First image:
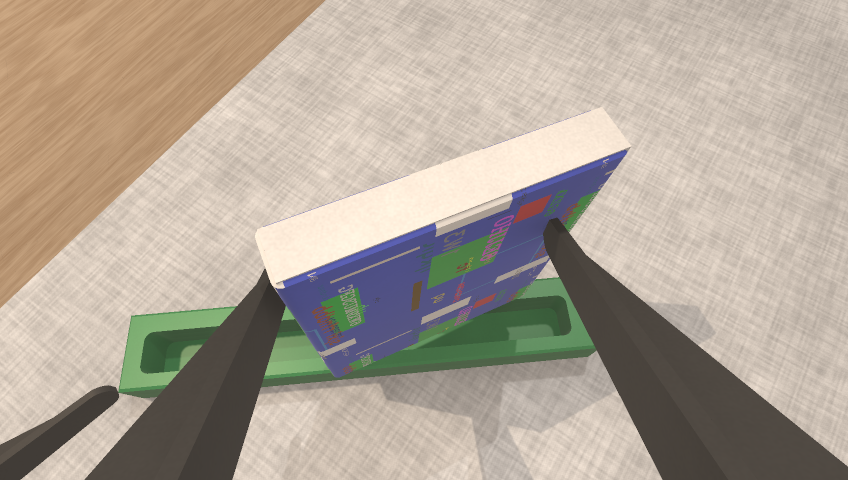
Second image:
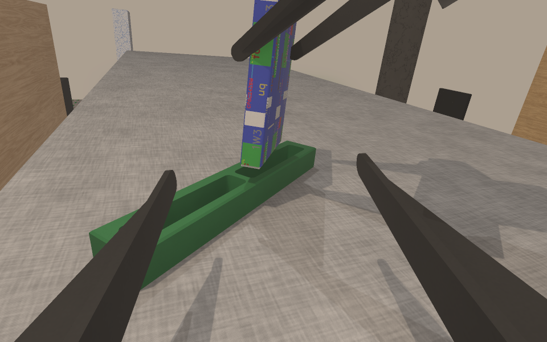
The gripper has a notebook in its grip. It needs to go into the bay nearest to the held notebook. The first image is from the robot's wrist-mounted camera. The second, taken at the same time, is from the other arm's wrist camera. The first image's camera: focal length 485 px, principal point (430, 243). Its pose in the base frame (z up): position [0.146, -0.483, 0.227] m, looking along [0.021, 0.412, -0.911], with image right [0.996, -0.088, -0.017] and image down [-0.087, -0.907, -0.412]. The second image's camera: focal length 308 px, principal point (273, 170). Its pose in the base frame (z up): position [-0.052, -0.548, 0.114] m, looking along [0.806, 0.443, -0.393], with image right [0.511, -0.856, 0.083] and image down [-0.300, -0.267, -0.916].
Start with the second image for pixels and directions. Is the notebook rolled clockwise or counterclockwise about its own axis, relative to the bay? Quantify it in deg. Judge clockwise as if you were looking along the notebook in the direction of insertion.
Counterclockwise, 20°
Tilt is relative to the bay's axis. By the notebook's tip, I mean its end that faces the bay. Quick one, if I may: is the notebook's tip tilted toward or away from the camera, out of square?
Toward
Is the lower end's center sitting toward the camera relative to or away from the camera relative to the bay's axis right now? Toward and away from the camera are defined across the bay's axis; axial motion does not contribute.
Toward
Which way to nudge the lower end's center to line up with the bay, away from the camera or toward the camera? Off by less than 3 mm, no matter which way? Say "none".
Away
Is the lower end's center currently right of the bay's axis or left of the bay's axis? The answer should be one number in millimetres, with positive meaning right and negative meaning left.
-9
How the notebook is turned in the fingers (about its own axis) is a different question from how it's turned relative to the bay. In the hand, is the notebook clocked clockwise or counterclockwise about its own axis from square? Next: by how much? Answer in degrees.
Counterclockwise, 20°
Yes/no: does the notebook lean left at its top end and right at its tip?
no
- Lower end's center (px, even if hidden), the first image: (427, 319)
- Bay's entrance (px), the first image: (466, 323)
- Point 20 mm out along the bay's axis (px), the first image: (469, 310)
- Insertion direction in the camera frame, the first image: [0.02, 0.41, 0.91]
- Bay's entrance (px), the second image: (273, 158)
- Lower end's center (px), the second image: (263, 152)
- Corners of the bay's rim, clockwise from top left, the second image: (232, 171), (289, 144), (305, 148), (252, 178)
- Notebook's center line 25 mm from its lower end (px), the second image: (267, 120)
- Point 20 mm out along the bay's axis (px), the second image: (275, 136)
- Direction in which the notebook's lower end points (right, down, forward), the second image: [-0.12, 0.94, 0.32]
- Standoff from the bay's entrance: 10 mm
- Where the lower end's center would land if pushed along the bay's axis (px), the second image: (262, 164)
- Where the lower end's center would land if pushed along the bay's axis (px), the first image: (428, 326)
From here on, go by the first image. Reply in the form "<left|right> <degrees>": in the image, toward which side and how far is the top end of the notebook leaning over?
right 5
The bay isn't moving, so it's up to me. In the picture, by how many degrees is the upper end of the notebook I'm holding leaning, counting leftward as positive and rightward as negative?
-5°
